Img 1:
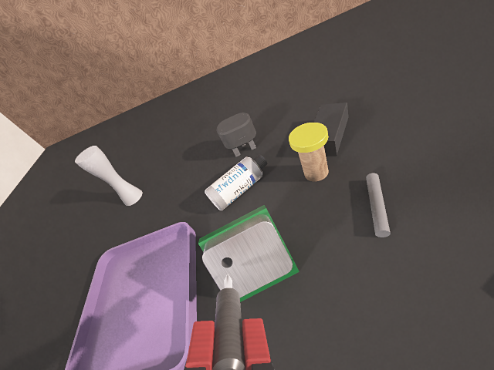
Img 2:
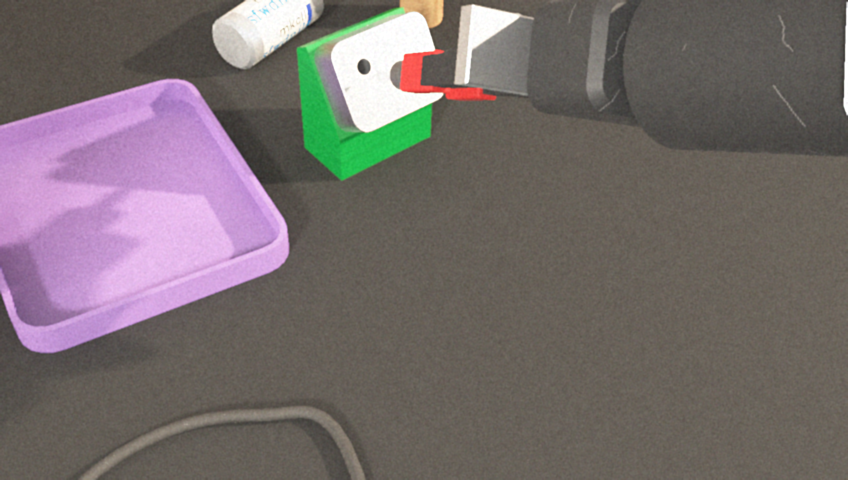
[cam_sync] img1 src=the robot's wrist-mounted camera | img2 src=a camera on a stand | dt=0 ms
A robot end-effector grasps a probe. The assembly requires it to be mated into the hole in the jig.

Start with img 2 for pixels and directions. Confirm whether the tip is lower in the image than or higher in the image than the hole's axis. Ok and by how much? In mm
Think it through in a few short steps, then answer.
Tip at x=372, y=77, hole at x=364, y=66
Gap along the axis ≈ 6.7 mm
Pushed straight in, it lands at x=364, y=77
Its miss has a component of 10.7 px down in the image
Scale that way ≈ 2.42 px/mm
Offset = 10.7 / 2.42 = 4.4 mm
Final answer: Lower, 4.4 mm
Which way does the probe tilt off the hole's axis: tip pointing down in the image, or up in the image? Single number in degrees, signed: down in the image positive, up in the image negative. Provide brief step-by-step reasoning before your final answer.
Tip at x=372, y=77
20 mm back along its center line: x=398, y=75
If it were straight, that would be at x=398, y=75
The difference has a component of 0.0 px down in the image
At about 2.56 px/mm, that's 0.0 / 2.56 = 0.0 mm
Its rear end leans asin(0.0 / 20) = 0° that way
Final answer: 0
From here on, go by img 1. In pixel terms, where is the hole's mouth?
x=227, y=262
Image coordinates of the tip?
x=228, y=274
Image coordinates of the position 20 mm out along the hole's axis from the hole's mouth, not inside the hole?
x=227, y=280
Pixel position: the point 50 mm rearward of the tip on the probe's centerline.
x=228, y=339
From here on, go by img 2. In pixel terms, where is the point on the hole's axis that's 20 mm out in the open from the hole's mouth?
x=389, y=64
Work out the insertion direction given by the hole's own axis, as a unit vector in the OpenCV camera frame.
[-0.55, -0.12, 0.82]
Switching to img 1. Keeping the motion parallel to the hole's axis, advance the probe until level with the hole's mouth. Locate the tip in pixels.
x=227, y=269
